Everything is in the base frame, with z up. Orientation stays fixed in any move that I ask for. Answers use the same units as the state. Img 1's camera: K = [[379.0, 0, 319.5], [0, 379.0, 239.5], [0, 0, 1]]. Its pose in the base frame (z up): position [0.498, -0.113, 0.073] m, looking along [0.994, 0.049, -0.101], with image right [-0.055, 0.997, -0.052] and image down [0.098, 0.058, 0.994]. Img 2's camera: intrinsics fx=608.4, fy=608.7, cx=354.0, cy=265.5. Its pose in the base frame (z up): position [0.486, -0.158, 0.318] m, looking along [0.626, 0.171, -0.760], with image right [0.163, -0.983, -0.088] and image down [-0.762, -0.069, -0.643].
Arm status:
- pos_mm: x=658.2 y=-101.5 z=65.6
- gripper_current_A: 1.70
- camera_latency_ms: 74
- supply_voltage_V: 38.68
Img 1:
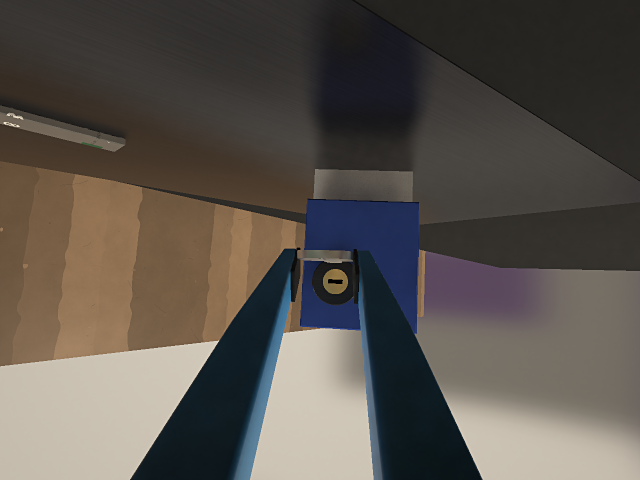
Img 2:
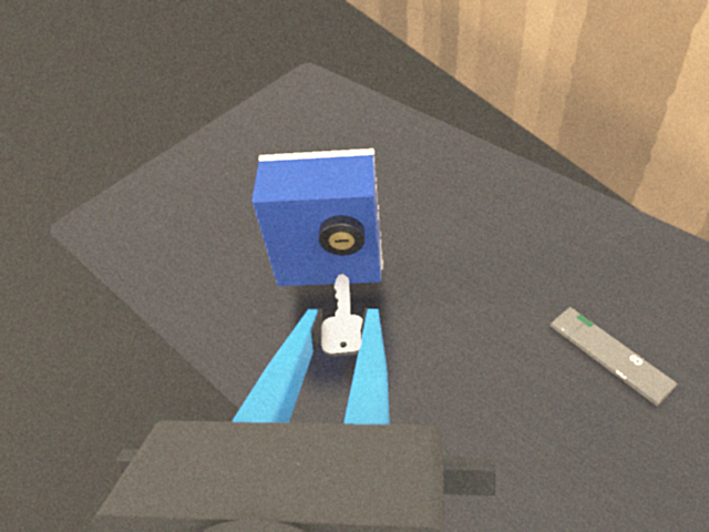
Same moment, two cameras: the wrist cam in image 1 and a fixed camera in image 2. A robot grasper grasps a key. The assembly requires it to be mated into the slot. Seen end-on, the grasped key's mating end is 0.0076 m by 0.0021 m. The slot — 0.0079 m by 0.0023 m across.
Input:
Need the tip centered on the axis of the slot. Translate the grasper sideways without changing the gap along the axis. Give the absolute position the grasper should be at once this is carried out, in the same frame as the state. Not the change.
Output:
x=658.3 y=-102.2 z=76.0
